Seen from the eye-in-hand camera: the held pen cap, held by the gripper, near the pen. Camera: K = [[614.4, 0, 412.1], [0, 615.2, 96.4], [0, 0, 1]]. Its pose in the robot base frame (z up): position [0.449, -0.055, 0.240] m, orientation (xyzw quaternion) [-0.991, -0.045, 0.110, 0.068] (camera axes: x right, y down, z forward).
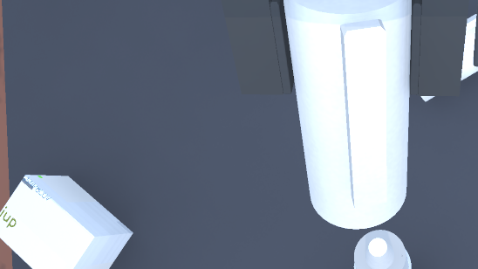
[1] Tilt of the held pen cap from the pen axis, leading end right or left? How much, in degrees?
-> Left, 1°

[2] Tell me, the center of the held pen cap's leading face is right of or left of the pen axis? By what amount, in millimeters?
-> Left, 2.5 mm

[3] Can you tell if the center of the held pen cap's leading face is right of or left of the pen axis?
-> Left

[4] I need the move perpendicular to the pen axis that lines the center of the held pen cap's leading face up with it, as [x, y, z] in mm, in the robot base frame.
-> [3.4, -5.3, 1.0]

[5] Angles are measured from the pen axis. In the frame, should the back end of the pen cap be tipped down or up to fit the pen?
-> down

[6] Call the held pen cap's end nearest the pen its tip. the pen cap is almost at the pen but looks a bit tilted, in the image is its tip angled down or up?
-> its tip is angled down.

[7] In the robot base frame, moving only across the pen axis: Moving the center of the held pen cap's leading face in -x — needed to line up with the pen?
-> No

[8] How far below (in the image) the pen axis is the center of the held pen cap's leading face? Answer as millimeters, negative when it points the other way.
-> -5.9

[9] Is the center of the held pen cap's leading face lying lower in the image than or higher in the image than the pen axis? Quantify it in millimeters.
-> Higher, 5.9 mm
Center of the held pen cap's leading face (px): (358, 190)
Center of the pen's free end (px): (377, 247)
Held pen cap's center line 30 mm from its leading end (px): (351, 55)
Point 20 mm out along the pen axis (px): (372, 226)
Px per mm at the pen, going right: 4.9
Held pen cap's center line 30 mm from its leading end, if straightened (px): (341, 129)
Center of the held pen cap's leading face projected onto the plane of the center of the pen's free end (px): (366, 218)
